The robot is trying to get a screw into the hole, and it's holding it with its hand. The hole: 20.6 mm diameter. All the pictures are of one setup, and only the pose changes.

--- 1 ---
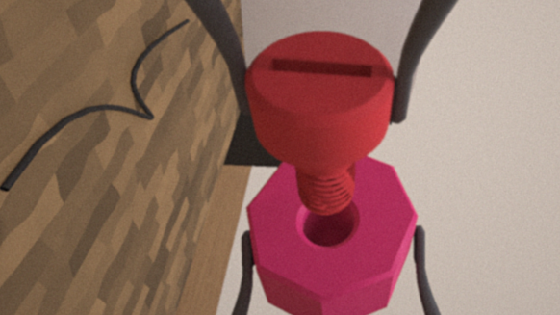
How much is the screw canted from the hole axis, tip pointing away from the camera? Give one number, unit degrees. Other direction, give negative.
0
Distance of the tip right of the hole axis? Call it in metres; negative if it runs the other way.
0.0000
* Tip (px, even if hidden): (326, 191)
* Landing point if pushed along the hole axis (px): (328, 218)

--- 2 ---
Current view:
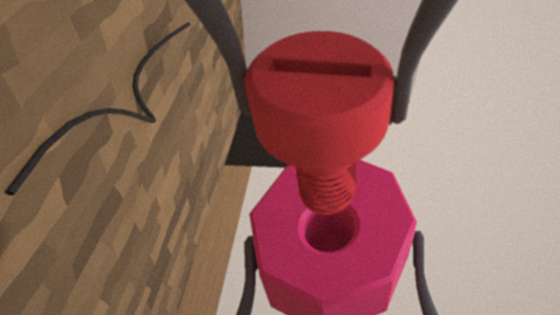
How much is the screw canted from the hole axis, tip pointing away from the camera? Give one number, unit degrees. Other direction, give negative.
0
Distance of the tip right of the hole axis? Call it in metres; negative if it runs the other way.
0.0000
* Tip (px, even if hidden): (327, 191)
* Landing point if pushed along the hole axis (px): (329, 225)

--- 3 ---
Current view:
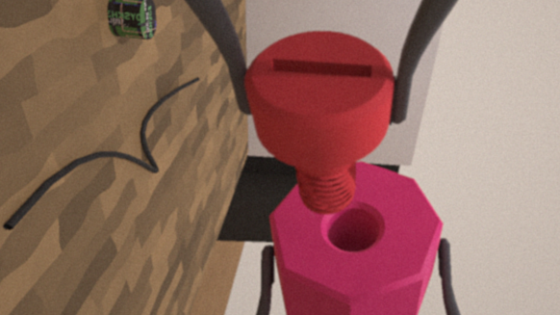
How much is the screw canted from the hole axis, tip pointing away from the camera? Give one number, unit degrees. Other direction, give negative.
11
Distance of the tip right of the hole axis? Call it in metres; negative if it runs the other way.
-0.0095
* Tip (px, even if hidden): (327, 191)
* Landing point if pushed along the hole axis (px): (328, 225)
